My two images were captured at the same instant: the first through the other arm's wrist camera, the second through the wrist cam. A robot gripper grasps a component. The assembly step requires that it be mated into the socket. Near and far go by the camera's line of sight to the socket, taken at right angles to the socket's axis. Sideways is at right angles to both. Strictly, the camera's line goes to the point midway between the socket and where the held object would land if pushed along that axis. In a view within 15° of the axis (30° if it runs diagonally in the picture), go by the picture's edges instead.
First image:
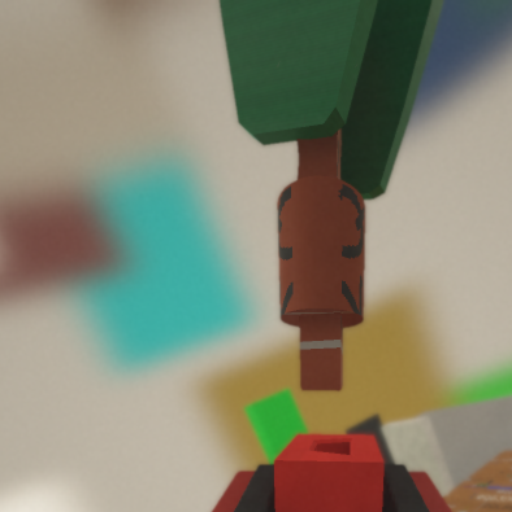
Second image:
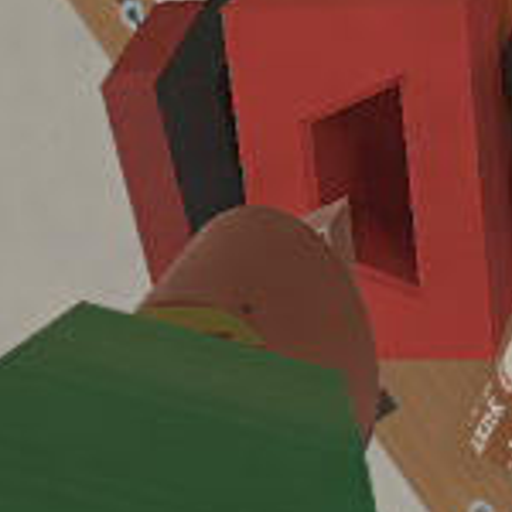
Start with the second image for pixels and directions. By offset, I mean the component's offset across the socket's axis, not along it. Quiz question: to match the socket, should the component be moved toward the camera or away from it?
Toward it
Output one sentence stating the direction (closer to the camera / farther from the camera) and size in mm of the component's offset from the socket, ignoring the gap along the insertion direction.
The component is 4.8 mm farther from the camera.
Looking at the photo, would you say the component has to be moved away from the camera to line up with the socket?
No
